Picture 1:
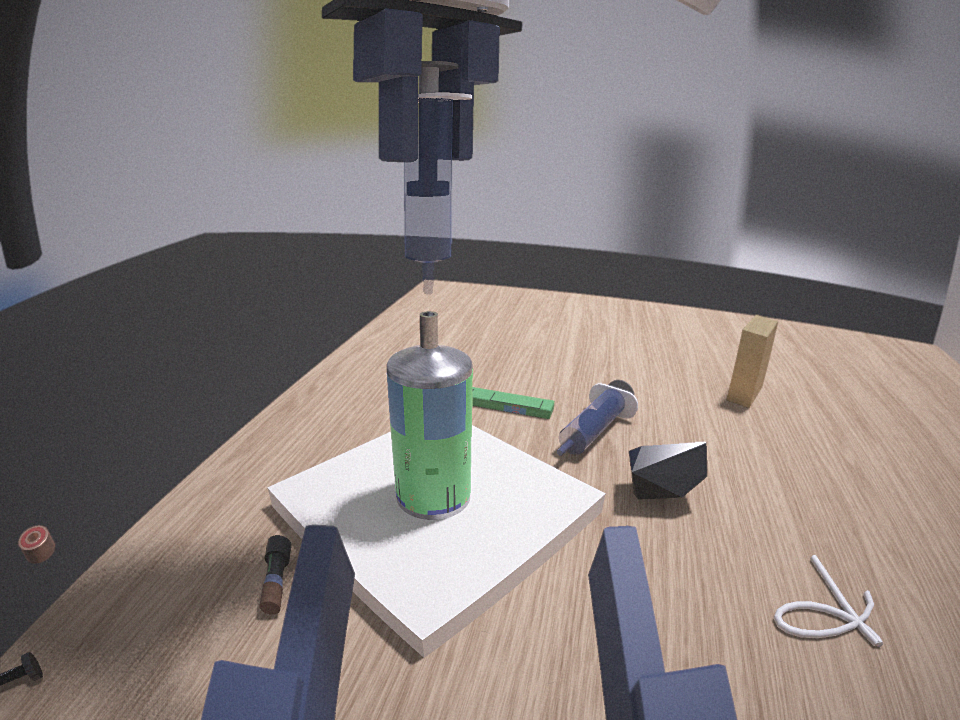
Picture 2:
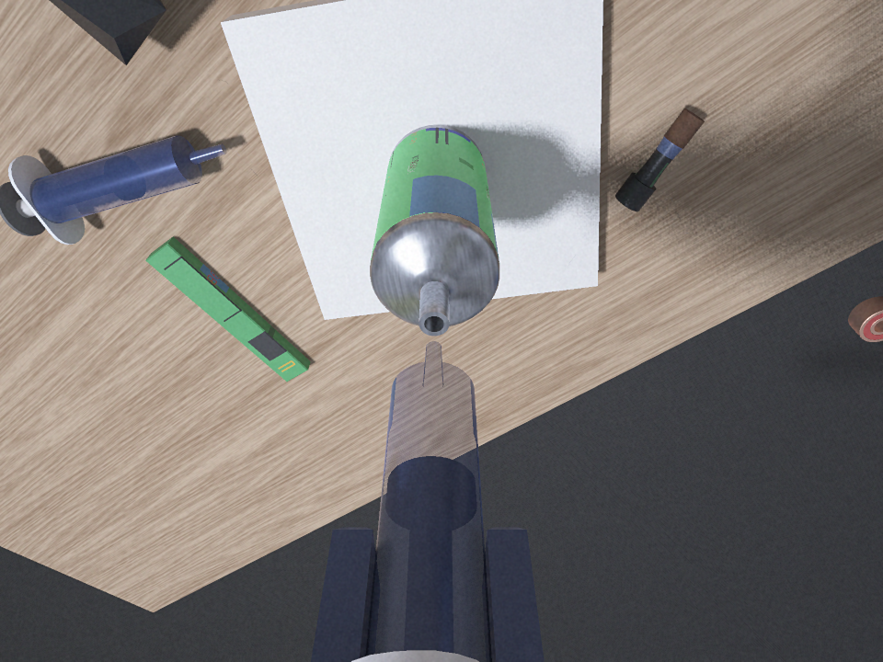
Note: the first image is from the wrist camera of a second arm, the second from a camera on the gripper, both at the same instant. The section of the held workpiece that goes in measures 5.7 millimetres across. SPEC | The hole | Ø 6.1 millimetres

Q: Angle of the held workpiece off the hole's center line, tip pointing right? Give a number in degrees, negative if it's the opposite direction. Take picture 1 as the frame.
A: 0
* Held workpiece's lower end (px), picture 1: (428, 293)
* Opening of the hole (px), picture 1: (428, 314)
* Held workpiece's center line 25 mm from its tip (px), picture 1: (428, 243)
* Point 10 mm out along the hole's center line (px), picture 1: (428, 295)
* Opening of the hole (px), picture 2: (434, 324)
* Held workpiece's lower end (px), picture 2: (433, 347)
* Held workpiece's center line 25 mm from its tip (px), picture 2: (432, 409)
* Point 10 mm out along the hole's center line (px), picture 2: (433, 345)
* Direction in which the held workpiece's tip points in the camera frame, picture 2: [0.00, -0.62, 0.78]
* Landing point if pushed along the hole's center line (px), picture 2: (434, 324)
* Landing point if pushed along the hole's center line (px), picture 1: (428, 314)
